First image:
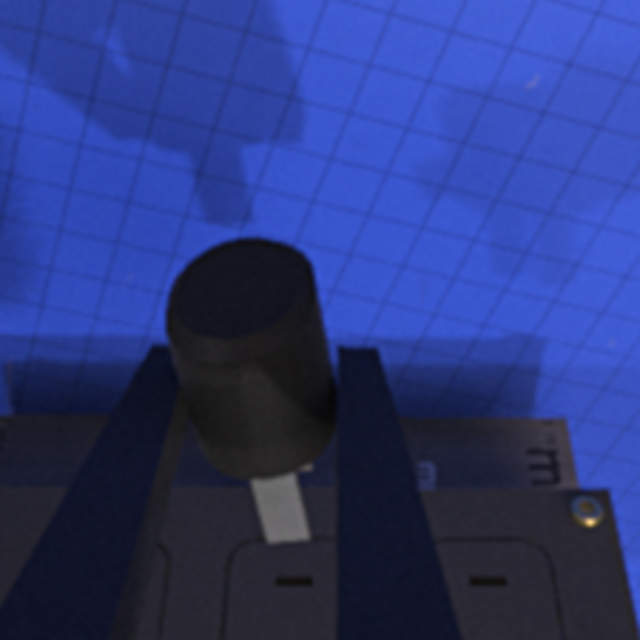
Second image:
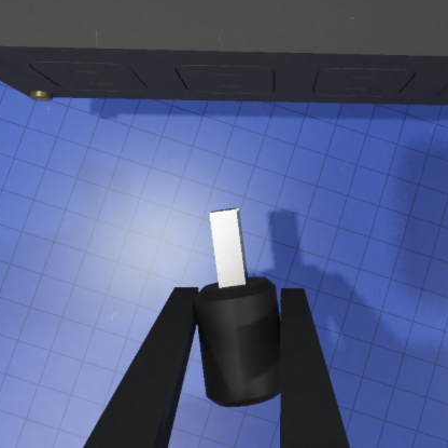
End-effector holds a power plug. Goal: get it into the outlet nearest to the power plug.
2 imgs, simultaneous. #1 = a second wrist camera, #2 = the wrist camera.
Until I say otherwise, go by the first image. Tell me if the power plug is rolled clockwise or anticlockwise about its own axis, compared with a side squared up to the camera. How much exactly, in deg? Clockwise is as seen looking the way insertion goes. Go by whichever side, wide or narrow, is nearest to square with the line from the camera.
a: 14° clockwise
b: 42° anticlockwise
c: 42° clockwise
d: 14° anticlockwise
a
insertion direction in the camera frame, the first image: [-0.04, 0.80, 0.60]
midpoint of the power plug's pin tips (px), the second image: (224, 209)

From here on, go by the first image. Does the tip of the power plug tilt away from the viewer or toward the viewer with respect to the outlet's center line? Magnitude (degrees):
4° toward

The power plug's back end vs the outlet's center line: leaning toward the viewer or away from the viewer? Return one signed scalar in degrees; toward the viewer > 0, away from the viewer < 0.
-4
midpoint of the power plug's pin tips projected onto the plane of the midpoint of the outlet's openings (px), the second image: (228, 80)
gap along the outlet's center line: 33 mm
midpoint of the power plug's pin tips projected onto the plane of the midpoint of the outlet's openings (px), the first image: (292, 615)
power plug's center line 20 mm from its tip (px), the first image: (269, 415)
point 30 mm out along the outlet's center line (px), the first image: (291, 513)
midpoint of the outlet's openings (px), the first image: (293, 615)
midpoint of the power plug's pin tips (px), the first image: (291, 502)
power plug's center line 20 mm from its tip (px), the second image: (235, 289)

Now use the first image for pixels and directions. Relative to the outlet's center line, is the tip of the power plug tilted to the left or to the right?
right

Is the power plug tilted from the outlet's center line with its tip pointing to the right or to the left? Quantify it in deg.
8° right
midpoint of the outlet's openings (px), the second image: (228, 80)

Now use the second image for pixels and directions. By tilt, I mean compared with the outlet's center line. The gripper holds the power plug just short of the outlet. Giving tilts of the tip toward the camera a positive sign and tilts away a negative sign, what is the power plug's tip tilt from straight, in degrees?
+3°

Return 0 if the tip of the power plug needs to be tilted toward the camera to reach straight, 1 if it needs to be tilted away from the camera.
1
